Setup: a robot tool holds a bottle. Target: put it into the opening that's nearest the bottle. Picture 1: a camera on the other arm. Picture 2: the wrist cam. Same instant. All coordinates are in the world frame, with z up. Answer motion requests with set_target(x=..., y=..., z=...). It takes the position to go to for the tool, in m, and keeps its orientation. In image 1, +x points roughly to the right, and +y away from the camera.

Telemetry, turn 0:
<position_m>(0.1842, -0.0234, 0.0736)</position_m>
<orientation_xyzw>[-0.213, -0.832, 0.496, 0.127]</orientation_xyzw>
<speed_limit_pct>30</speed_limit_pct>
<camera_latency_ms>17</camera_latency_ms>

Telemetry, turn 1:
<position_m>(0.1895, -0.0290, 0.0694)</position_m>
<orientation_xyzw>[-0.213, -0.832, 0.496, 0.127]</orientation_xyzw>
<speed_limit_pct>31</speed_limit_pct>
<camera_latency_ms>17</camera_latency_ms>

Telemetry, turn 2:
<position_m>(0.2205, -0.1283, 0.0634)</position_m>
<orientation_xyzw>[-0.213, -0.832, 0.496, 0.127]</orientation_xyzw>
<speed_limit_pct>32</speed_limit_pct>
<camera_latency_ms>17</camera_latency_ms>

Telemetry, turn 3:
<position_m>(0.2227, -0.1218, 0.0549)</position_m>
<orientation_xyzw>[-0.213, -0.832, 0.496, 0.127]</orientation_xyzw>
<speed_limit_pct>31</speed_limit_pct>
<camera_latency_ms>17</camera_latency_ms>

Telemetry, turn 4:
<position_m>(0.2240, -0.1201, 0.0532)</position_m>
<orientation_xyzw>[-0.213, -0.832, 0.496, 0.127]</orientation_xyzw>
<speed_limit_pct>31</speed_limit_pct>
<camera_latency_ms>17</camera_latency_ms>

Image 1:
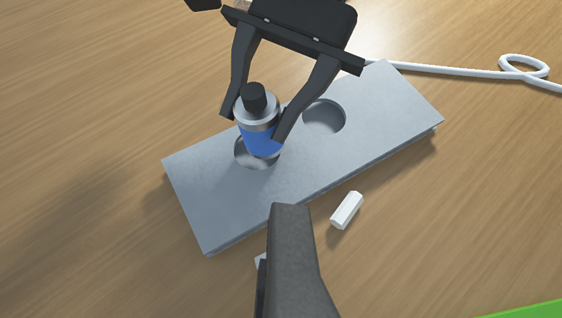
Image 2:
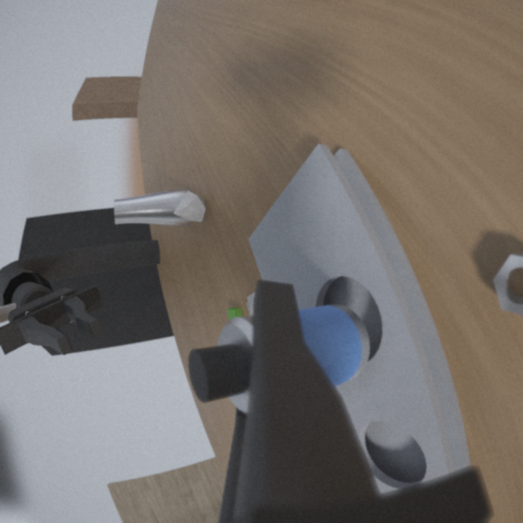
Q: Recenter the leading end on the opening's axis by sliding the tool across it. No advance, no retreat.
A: set_target(x=0.2170, y=-0.1218, z=0.0532)
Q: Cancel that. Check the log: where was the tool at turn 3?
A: (0.2227, -0.1218, 0.0549)
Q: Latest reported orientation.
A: [-0.213, -0.832, 0.496, 0.127]
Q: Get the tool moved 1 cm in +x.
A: set_target(x=0.2340, y=-0.1201, z=0.0532)
